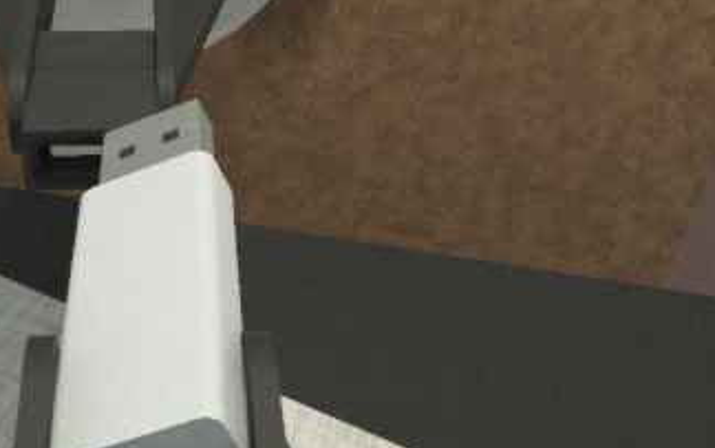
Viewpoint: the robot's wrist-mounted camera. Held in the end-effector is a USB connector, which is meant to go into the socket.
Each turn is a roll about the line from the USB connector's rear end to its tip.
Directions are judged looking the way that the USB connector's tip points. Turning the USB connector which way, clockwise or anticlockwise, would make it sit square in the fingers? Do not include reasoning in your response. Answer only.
Clockwise
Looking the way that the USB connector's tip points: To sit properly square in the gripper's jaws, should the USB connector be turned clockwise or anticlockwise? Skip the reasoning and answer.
Clockwise
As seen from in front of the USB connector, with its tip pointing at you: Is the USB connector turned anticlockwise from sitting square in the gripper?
No
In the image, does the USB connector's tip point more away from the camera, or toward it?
Away
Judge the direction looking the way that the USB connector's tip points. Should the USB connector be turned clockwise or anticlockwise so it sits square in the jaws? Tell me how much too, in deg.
Clockwise, 25 deg
